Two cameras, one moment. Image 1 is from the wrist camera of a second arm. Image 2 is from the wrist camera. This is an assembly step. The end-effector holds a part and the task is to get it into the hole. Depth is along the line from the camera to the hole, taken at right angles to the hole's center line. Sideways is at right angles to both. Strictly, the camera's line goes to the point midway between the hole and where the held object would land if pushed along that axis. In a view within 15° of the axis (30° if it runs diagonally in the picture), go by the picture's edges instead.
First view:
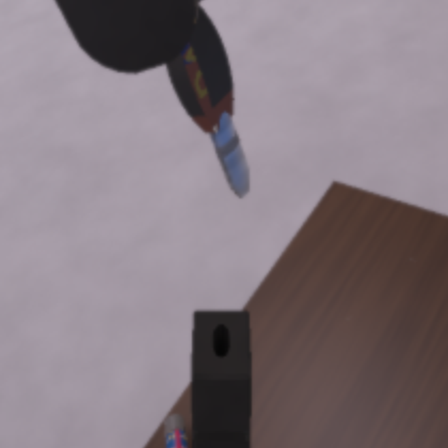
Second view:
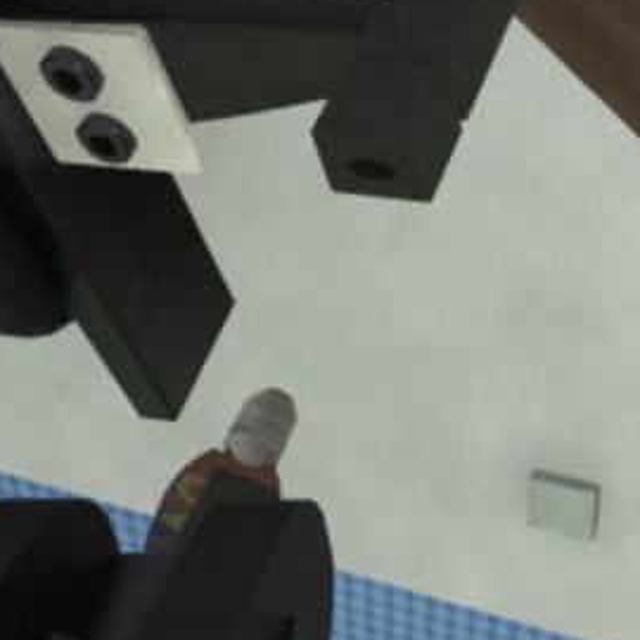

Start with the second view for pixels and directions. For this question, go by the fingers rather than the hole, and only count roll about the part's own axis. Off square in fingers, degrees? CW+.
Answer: +29°

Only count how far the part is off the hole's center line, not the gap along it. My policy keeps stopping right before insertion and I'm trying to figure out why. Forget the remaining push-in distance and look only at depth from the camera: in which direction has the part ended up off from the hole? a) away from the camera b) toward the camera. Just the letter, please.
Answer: a

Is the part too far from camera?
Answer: Yes

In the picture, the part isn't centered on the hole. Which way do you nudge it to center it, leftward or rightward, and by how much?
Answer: Leftward, 1.1 mm

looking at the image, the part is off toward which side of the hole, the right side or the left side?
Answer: the right side

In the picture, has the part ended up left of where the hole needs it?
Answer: No

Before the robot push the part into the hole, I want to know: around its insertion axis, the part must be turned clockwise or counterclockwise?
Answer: Counterclockwise

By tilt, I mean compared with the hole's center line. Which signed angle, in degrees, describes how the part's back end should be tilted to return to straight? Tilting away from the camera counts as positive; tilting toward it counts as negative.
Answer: +21°

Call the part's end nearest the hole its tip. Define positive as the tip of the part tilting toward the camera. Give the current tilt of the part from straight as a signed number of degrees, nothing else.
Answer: -21

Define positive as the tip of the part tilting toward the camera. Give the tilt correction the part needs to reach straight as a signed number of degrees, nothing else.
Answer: 21
